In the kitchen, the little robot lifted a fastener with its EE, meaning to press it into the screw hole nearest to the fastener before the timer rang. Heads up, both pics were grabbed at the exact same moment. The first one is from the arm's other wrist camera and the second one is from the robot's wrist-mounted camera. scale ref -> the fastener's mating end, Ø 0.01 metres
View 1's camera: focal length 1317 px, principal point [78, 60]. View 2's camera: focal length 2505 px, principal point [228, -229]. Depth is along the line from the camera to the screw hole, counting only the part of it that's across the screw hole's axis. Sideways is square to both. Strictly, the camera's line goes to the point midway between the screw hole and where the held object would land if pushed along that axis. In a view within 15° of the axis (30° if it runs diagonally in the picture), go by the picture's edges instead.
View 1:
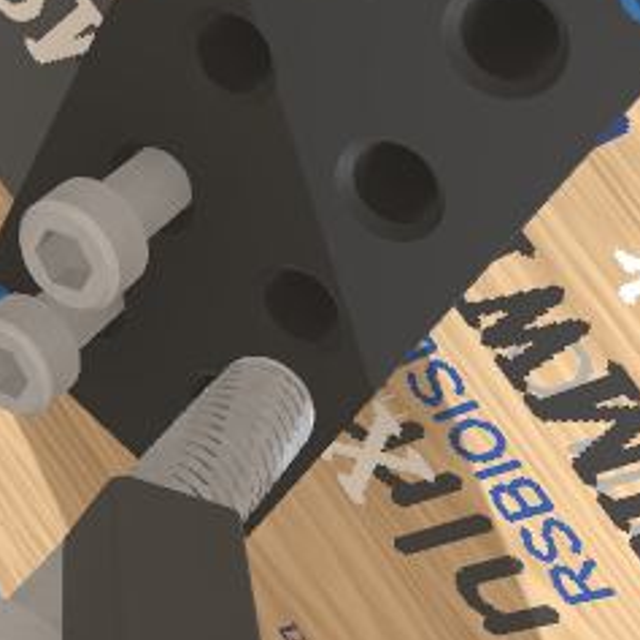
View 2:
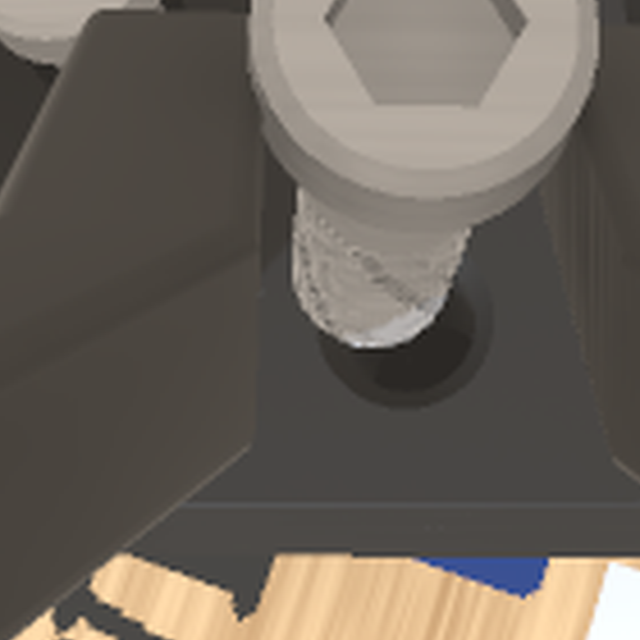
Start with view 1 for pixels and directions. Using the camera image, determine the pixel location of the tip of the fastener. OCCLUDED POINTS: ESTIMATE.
[267, 402]

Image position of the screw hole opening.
[389, 189]

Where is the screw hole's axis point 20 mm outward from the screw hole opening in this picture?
[312, 271]

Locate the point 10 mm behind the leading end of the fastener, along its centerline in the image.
[221, 455]

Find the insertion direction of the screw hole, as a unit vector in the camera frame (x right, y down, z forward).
[0.58, -0.37, 0.72]

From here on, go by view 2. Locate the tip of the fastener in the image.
[370, 270]

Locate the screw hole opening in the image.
[404, 318]

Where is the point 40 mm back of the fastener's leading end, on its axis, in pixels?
[411, 84]

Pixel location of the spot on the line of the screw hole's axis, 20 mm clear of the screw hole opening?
[378, 260]

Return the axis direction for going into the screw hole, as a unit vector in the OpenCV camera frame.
[0.15, 0.40, 0.90]

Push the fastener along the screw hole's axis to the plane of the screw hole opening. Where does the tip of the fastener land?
[424, 386]

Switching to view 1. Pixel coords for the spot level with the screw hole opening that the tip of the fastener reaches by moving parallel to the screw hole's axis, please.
[431, 209]

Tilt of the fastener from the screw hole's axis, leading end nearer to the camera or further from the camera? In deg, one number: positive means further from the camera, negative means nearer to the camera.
8.7

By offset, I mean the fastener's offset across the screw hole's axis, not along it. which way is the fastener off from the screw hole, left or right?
right
